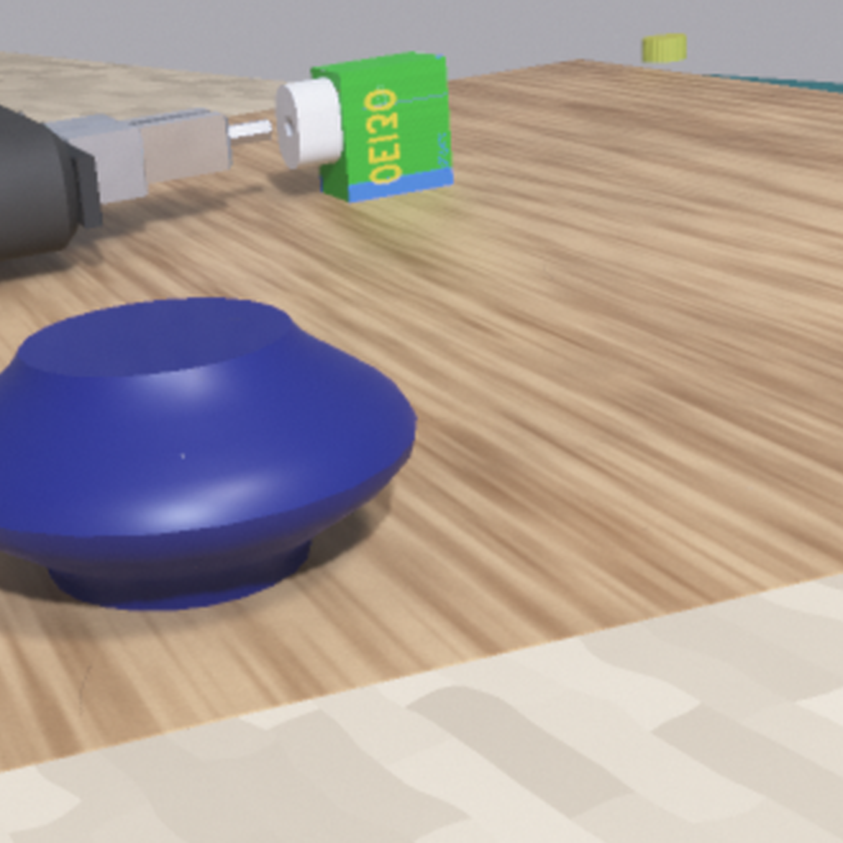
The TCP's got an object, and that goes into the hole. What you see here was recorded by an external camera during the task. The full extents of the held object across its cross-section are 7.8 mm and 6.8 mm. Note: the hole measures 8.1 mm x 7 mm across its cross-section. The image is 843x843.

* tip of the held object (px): (269, 129)
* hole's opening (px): (289, 126)
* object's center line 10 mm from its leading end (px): (242, 133)
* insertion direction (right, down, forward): [0.96, -0.19, 0.20]
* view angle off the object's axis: 70.3 degrees
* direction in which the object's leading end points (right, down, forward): [0.96, -0.19, 0.20]
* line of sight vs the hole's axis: 69.5 degrees
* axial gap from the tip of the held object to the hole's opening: 7.6 mm
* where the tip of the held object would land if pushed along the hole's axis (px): (289, 126)
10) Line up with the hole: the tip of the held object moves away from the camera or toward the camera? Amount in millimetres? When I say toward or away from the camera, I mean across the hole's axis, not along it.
Can't tell exactly from this view: probably between 3.0 mm toward and 9.0 mm away. A closer look or another angle would help.
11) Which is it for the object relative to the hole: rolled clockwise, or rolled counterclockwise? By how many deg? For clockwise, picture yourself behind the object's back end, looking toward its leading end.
Unclear from this view: probably between 31.0 degrees clockwise and 23.0 degrees counterclockwise. A closer look or another angle would help.
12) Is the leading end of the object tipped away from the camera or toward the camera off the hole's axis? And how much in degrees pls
Hard to tell from this view: probably between 5.0 degrees toward and 24.0 degrees away. A closer look or another angle would help.
